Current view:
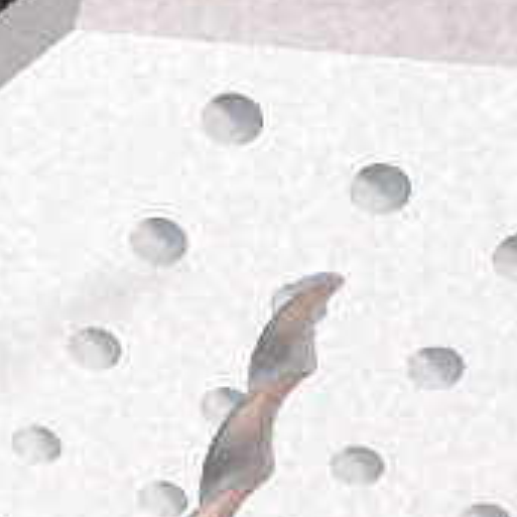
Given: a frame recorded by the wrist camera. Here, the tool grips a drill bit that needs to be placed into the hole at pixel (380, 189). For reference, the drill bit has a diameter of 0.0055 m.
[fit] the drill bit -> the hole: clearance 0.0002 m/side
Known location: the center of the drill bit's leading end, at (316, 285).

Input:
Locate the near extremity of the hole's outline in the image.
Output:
(382, 163)
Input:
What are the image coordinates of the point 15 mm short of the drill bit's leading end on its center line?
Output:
(272, 388)
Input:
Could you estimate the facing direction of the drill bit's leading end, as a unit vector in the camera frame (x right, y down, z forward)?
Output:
[0.36, -0.66, 0.66]
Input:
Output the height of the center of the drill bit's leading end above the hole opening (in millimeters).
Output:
20
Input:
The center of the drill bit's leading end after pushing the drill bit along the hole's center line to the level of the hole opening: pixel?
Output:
(330, 158)
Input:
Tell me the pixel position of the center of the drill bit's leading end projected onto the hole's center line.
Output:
(371, 319)
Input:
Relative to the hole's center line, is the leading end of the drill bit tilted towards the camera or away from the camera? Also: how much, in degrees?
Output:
1° away
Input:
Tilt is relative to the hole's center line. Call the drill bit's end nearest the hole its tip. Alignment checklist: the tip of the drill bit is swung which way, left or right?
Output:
right
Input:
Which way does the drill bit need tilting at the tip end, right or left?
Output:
Left
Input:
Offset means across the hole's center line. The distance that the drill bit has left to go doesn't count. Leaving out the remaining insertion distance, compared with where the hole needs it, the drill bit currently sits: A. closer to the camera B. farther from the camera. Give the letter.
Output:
A
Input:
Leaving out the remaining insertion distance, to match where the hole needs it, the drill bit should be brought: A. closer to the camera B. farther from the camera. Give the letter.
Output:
B
